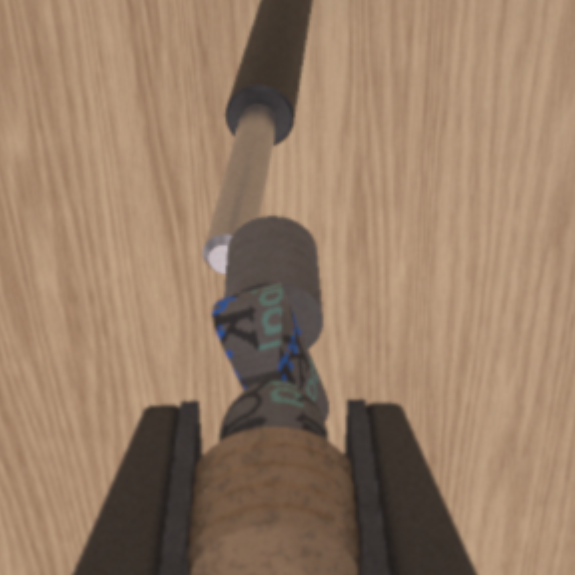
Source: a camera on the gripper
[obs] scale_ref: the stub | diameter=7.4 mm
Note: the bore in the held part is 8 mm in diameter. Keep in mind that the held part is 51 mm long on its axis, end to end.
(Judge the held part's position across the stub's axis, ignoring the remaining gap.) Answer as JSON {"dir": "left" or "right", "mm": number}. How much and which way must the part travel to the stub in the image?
{"dir": "left", "mm": 6.3}
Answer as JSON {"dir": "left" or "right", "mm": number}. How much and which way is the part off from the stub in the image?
{"dir": "right", "mm": 6.3}
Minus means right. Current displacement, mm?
-6.3 mm
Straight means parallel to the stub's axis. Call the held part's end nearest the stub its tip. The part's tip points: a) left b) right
a
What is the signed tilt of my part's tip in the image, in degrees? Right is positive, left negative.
-5°
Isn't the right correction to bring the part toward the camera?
No
